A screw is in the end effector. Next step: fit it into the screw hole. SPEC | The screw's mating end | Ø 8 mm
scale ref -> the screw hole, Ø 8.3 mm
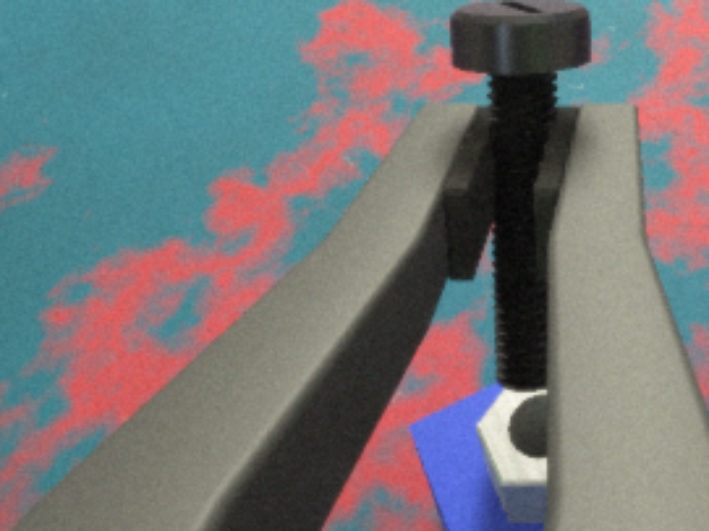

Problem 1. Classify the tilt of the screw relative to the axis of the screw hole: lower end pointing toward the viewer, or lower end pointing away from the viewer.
toward
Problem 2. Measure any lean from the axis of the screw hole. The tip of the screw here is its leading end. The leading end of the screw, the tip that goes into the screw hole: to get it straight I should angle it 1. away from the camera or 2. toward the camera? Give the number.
1
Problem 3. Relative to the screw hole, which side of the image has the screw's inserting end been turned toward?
Left
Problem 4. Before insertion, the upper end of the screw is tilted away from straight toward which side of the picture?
Right
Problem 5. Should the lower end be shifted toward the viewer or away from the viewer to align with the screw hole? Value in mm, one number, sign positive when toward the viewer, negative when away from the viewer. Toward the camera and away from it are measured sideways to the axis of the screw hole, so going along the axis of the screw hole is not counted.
-1
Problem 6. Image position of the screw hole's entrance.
(542, 425)
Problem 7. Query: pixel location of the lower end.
(530, 377)
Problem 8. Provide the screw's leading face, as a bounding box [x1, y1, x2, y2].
[496, 361, 563, 393]
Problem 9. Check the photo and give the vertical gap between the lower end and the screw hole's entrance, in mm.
12 mm
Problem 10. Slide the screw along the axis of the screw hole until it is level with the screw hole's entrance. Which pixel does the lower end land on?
(539, 430)
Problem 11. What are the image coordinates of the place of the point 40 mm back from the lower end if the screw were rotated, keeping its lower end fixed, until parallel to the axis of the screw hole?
(488, 144)
